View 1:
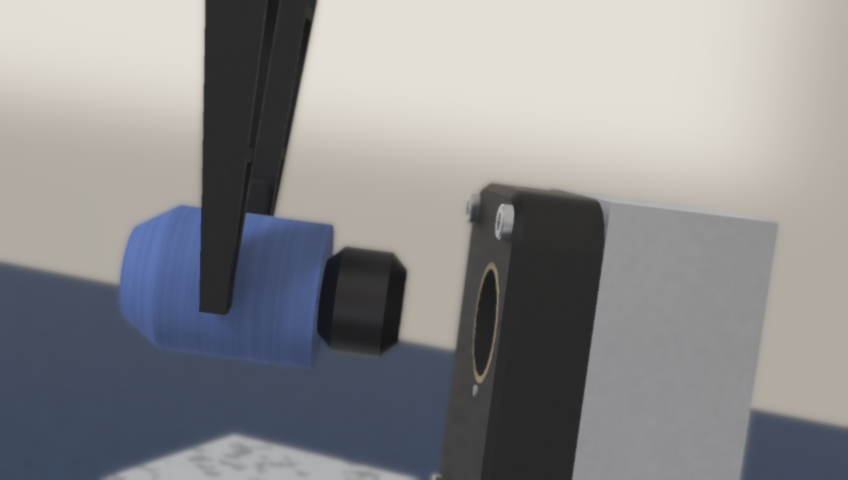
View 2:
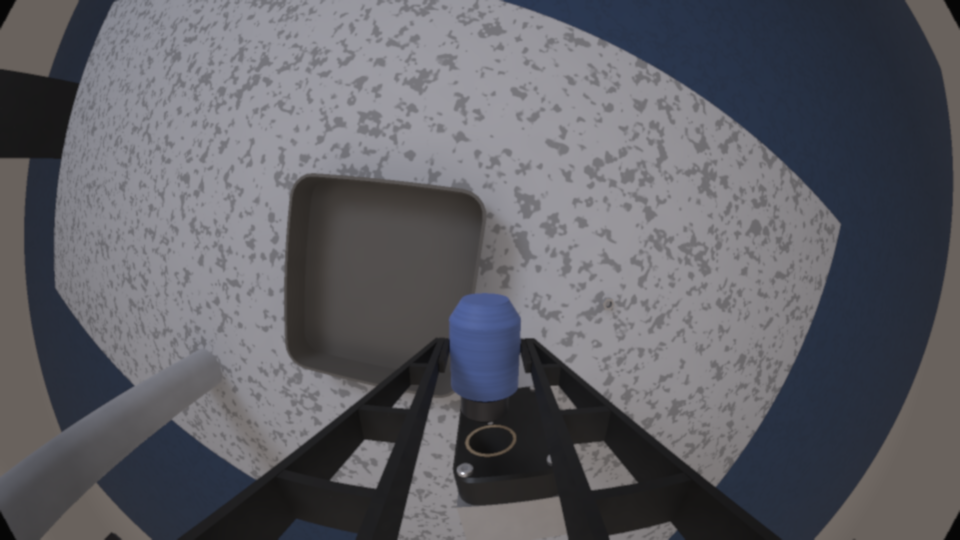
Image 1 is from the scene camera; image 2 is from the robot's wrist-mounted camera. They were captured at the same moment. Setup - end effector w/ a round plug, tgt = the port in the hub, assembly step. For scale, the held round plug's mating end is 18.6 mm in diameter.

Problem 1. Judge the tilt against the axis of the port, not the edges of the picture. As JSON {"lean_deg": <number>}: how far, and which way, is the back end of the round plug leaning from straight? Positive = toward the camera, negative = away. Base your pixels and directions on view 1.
{"lean_deg": -8}
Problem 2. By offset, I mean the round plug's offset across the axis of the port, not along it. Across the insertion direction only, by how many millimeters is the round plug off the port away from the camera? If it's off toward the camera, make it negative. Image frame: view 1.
-0.8 mm
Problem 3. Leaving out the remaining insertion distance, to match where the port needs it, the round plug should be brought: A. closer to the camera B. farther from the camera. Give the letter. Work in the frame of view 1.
B
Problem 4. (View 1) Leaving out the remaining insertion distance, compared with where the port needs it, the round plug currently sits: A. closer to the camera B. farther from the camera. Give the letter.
A
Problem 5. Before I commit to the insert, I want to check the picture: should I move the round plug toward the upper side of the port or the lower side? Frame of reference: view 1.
Move it toward the lower side in the picture.
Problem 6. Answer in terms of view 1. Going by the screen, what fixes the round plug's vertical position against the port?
Bring it lower
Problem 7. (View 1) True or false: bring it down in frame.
True
